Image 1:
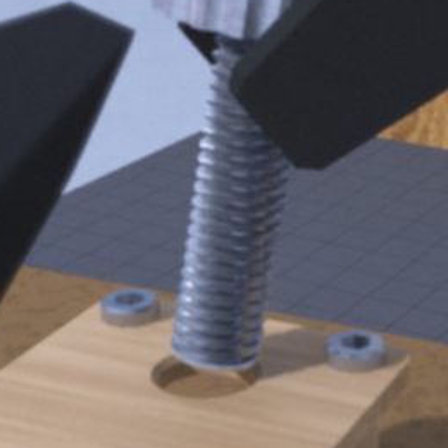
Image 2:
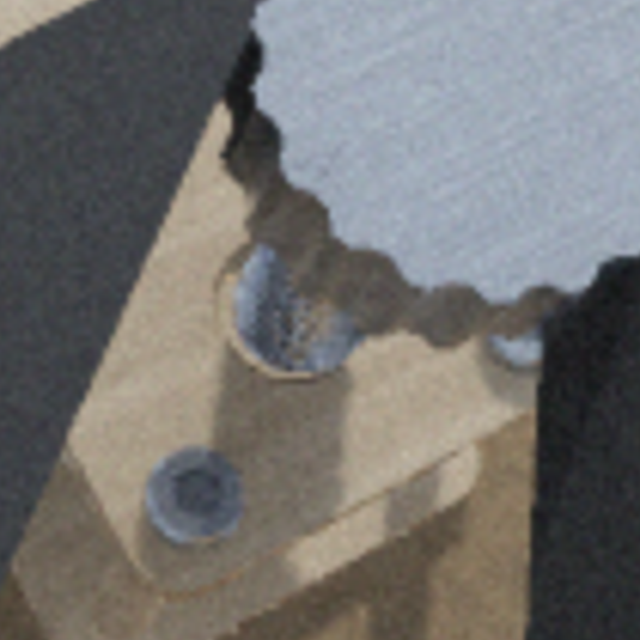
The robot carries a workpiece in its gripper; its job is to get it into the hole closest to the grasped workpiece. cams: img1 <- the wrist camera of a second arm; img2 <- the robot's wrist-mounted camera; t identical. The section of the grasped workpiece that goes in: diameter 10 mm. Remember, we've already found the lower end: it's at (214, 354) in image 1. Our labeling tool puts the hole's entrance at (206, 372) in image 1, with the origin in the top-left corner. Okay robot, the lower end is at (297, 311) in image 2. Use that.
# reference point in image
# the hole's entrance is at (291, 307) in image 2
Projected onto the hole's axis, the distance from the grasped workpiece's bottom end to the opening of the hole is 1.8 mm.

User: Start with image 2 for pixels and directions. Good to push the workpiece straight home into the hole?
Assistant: Not yet. Tilt the workpiece's tail end 2.5 deg right and 8.9 deg up in the image, pivoting on its lower end. Move the workpiece 1.1 mm up in the image. Then push it straight in.
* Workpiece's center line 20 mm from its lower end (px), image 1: (241, 178)
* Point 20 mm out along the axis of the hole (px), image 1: (202, 198)
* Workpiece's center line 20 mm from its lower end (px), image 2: (361, 229)
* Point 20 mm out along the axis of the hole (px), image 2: (369, 184)
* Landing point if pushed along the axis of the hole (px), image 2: (291, 321)
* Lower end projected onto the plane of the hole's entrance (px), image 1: (215, 369)
